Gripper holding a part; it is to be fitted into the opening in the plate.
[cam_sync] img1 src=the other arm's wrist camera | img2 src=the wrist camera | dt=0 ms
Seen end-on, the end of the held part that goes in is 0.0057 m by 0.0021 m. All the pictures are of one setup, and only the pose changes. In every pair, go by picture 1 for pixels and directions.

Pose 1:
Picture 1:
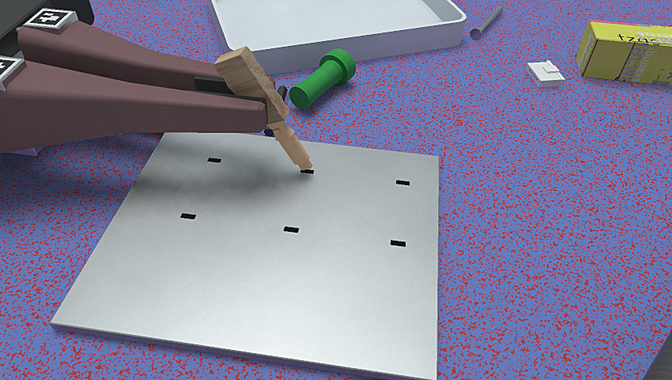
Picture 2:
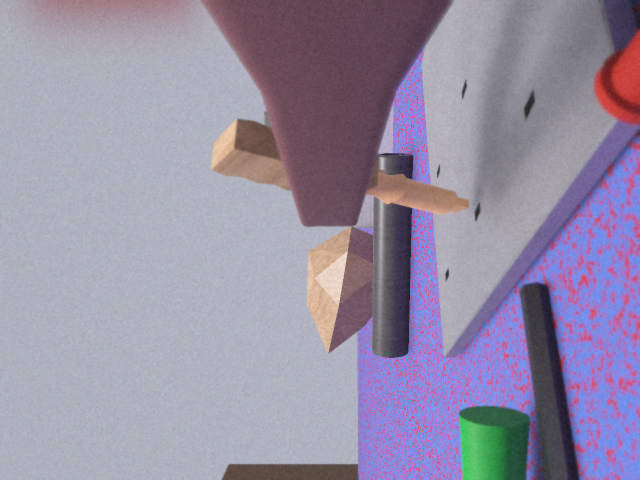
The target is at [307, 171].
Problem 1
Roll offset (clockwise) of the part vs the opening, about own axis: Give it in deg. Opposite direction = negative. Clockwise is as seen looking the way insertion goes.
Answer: 9
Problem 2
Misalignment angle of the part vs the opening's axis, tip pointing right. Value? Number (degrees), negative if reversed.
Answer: 29
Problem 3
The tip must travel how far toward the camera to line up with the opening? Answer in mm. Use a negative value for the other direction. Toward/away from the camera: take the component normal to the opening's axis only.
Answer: -2
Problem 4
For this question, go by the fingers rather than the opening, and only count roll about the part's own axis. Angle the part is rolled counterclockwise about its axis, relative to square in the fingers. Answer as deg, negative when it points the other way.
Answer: -9

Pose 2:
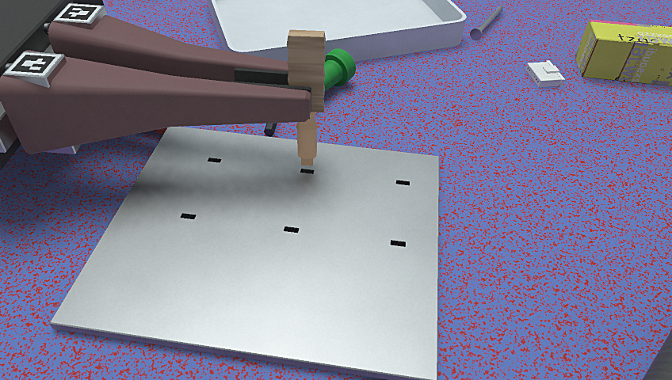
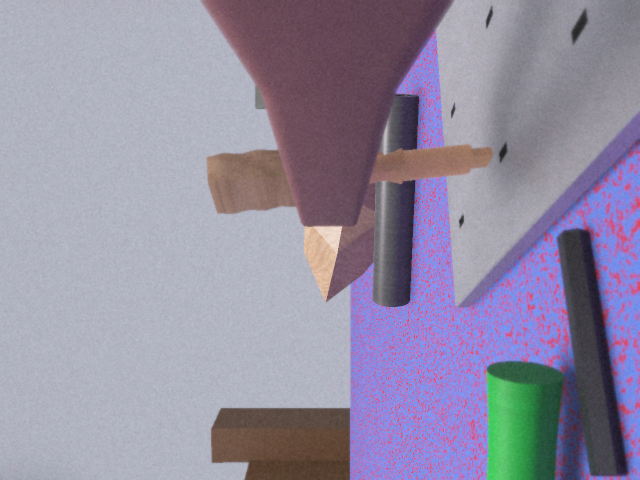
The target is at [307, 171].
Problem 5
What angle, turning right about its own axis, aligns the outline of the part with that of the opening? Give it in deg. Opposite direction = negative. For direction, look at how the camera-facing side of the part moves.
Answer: -6
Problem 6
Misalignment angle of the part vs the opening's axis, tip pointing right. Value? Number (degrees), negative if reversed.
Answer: 0
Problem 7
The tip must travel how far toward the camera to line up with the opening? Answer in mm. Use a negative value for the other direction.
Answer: 1
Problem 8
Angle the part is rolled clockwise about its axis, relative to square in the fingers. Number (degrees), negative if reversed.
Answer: -1

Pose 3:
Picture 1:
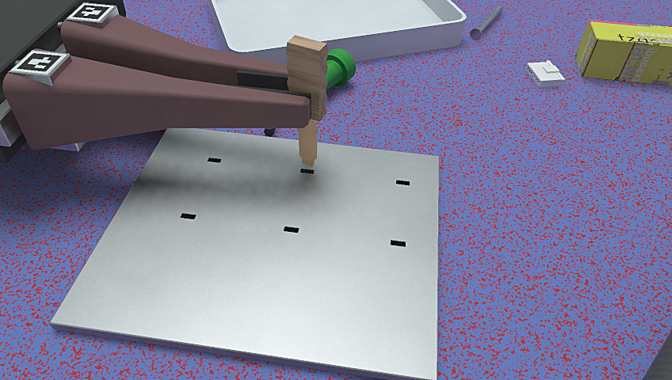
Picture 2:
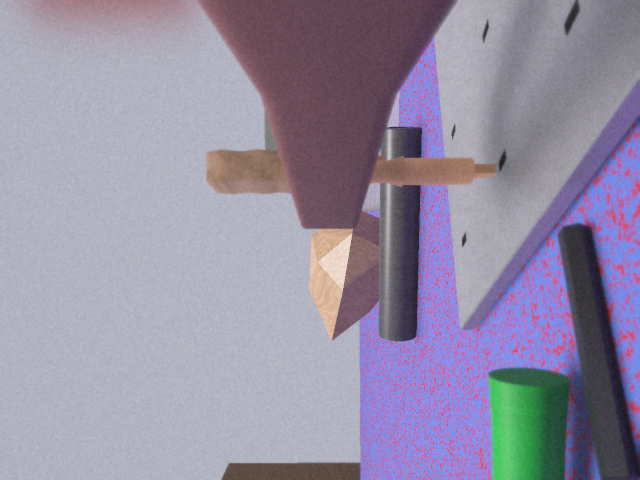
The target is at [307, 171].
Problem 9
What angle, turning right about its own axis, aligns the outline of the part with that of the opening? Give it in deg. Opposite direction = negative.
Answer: 17
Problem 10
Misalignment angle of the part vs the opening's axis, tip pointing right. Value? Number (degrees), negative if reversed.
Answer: 0
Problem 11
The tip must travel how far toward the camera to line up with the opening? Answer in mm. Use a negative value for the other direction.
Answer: 3
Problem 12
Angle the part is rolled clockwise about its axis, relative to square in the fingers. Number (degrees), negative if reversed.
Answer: 17

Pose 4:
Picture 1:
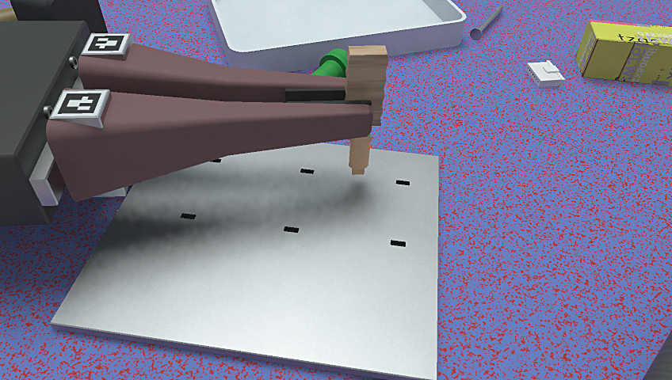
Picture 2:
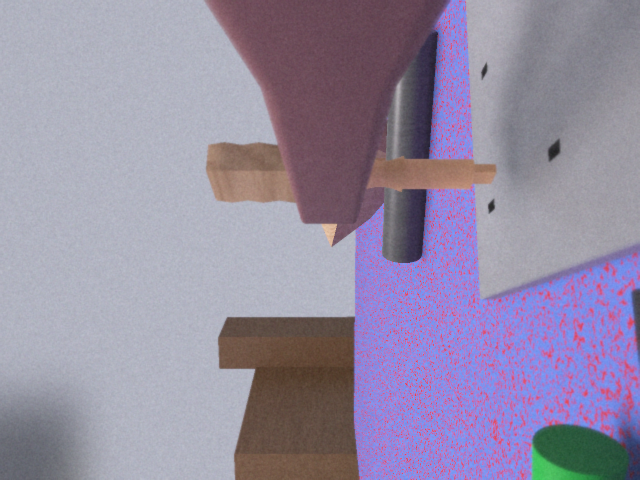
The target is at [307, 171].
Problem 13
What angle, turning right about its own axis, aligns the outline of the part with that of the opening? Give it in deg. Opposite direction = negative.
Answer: -13
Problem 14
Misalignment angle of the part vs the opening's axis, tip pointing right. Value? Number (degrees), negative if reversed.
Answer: 0
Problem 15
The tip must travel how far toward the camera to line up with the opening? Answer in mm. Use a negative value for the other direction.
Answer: -6
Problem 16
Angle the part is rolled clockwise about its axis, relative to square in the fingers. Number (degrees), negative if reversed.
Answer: 0

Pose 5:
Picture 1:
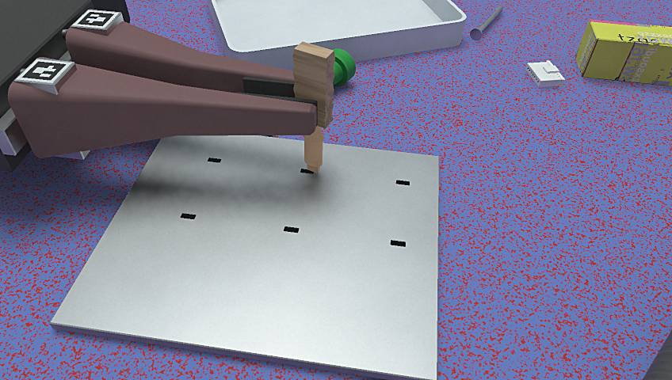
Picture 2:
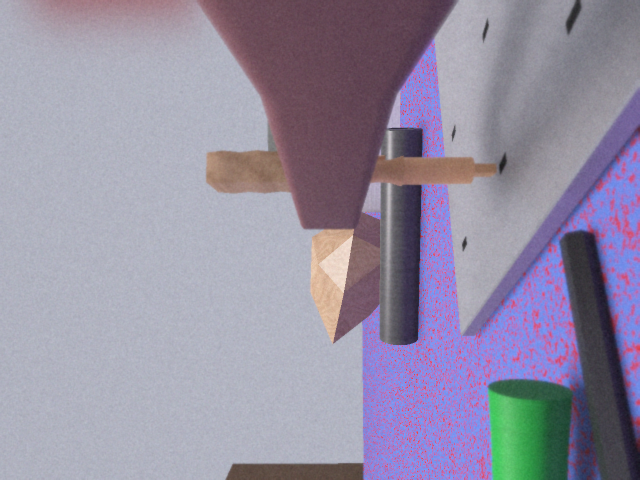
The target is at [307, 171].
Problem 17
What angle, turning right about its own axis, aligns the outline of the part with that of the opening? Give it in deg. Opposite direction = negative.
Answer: 19
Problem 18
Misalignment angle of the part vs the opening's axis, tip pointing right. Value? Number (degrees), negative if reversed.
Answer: 0
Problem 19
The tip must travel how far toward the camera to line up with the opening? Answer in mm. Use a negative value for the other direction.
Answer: -1
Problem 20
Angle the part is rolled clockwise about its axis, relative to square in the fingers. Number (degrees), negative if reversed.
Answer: 19
